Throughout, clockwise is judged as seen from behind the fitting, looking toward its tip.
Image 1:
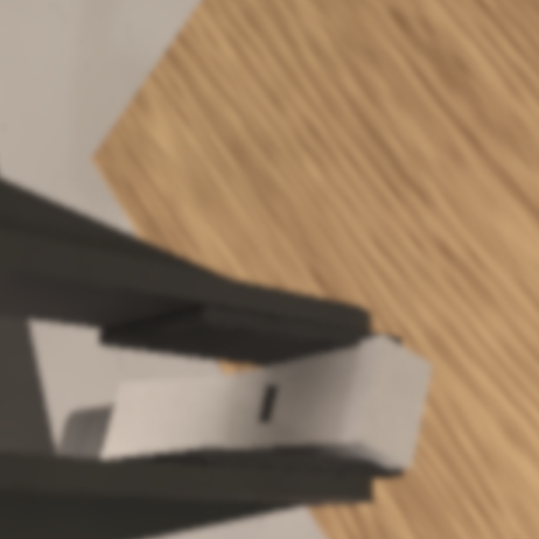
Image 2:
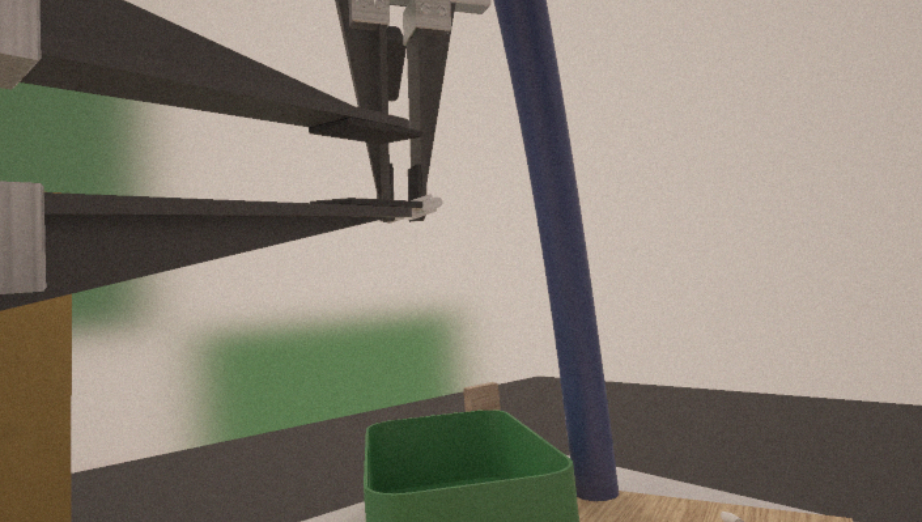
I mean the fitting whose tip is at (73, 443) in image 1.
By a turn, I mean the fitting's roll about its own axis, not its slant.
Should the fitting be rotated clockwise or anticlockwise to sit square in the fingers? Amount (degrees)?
17 deg anticlockwise
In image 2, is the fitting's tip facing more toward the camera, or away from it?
toward
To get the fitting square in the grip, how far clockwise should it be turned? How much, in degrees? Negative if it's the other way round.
-17
